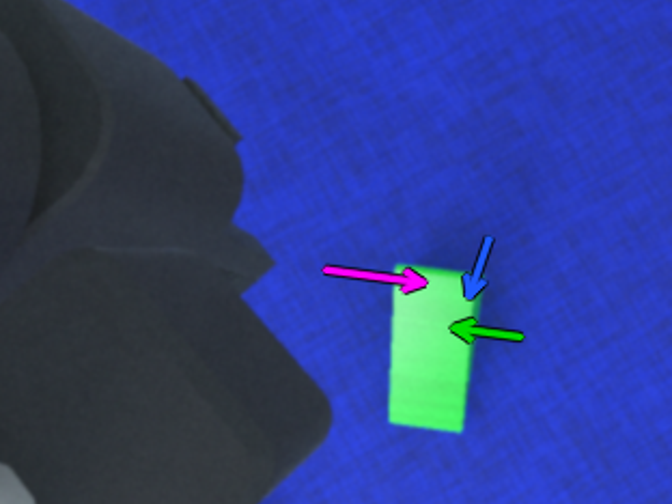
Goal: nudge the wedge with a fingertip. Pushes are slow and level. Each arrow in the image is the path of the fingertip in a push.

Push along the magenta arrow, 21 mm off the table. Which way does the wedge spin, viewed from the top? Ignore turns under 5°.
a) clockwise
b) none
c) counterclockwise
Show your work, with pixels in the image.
The push goes from [326, 269] to [422, 282].
In the image, it goes mostly right.
The center of mass is at [436, 326].
The push's line passes above the center of mass.
Pushing right, above the center of mass, turns it clockwise.
Answer: a
